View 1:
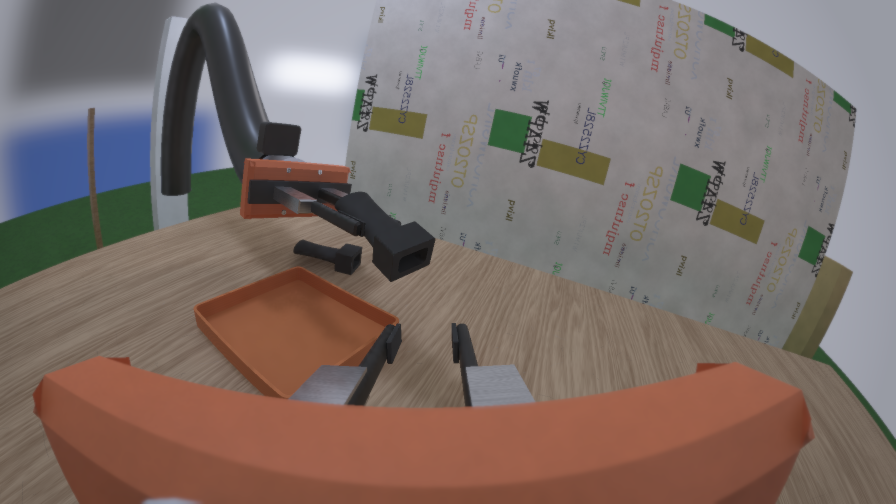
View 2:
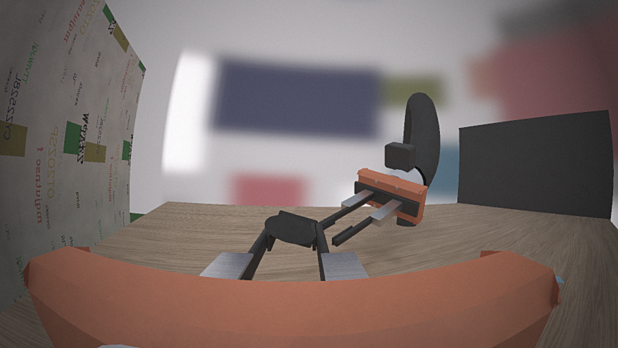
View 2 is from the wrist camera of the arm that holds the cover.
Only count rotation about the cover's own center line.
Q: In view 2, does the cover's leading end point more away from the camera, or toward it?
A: Away
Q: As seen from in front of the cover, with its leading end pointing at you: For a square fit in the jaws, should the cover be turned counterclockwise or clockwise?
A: Clockwise
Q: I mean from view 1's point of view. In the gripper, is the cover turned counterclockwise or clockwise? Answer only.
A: Counterclockwise
